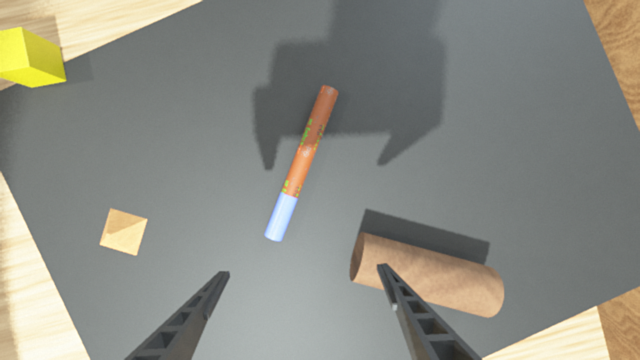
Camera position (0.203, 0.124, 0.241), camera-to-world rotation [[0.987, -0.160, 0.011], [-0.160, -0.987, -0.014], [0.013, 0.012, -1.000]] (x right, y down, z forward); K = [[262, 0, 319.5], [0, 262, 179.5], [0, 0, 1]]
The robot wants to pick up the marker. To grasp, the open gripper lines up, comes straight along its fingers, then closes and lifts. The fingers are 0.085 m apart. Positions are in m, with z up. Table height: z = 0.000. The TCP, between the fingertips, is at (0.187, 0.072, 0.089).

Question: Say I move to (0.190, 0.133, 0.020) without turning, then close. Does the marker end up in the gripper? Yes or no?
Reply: No
